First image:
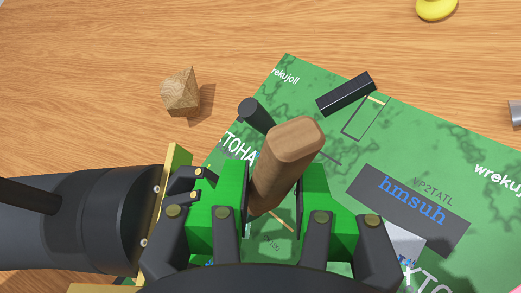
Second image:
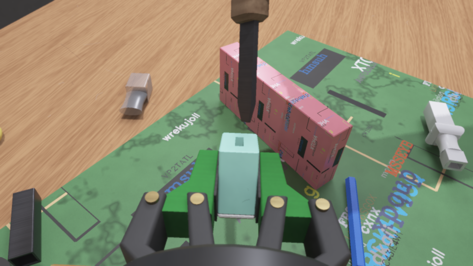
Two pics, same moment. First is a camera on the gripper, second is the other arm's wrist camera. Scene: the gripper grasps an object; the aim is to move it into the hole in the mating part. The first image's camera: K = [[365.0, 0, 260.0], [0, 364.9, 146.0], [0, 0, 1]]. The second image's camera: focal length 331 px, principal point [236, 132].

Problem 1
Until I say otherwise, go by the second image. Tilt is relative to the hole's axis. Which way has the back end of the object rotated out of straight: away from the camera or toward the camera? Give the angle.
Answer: Away from the camera, 9.1°
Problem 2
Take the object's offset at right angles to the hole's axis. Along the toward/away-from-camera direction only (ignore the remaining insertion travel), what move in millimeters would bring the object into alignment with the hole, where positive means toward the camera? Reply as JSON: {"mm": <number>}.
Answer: {"mm": 13.2}
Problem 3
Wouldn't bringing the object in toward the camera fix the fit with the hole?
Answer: Yes
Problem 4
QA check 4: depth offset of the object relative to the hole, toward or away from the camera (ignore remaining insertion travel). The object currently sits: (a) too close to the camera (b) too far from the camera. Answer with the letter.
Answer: b
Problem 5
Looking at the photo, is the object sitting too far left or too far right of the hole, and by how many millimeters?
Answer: Too far right, 2.2 mm
